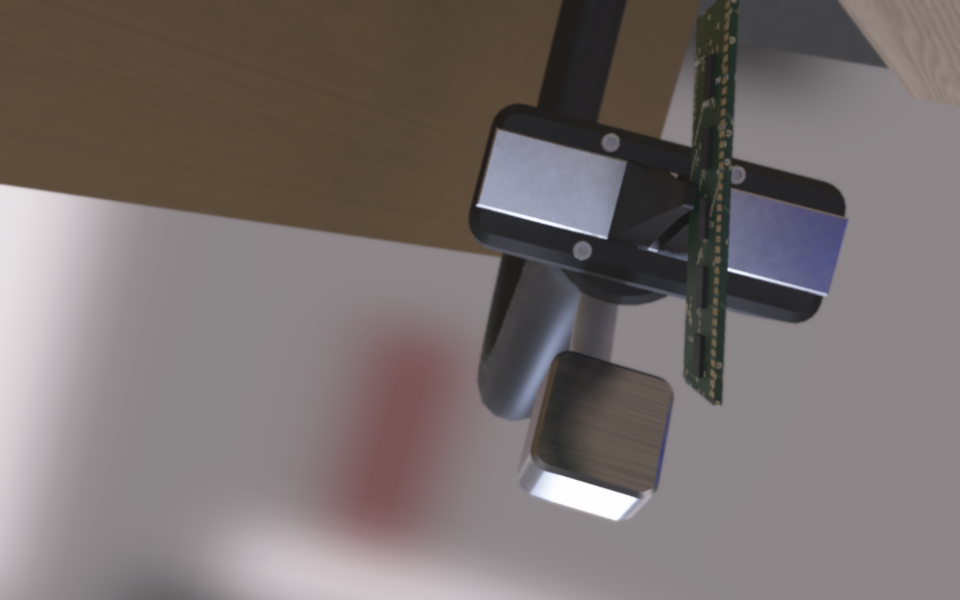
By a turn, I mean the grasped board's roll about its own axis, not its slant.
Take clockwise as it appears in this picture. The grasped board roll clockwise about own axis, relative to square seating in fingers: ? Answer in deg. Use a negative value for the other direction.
-13.2
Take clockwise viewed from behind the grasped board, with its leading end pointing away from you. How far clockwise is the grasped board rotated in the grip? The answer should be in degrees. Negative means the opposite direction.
13.2
